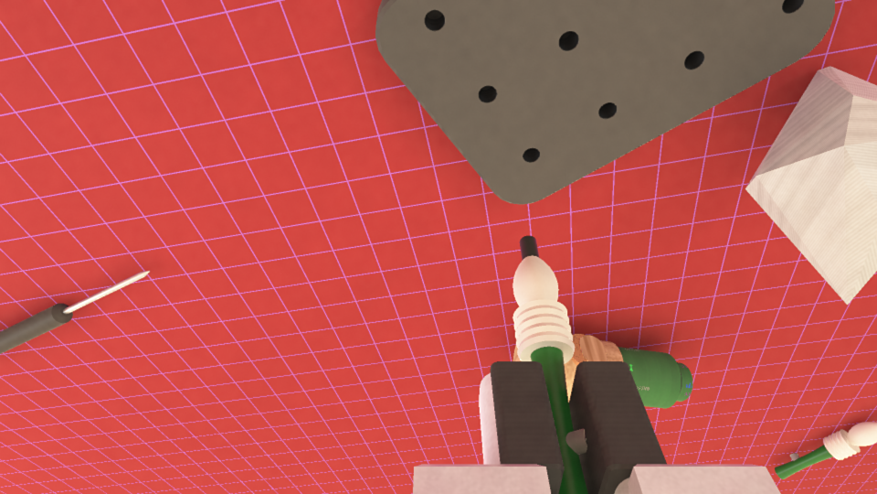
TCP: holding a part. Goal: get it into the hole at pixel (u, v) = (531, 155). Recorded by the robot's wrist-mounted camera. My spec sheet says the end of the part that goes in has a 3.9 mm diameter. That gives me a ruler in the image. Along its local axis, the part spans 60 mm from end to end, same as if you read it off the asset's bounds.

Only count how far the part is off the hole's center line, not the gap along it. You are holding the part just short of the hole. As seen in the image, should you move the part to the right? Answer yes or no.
Yes
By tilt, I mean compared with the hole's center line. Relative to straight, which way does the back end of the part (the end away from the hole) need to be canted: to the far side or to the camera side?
Camera side
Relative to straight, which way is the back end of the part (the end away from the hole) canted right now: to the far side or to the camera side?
Far side
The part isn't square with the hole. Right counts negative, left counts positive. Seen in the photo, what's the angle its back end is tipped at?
3°
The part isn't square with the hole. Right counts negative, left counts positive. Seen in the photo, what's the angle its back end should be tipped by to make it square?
-3°
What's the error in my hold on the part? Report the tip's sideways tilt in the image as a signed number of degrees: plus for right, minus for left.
3°
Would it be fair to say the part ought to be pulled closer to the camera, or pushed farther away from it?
pulled
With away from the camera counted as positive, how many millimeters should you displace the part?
-8.8 mm
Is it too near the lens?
No
